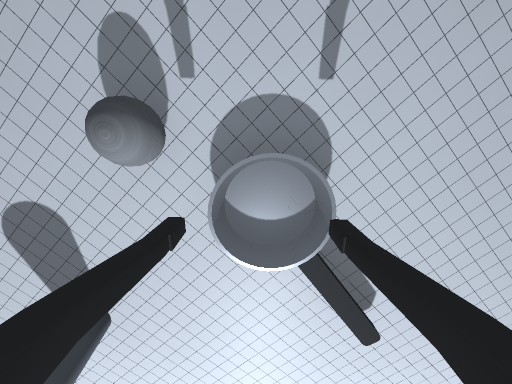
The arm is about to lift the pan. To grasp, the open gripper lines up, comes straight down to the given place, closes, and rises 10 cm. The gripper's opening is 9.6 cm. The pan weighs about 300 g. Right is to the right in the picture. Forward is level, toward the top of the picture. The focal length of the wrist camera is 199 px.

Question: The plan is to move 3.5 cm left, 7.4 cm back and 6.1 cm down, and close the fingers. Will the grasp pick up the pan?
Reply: No
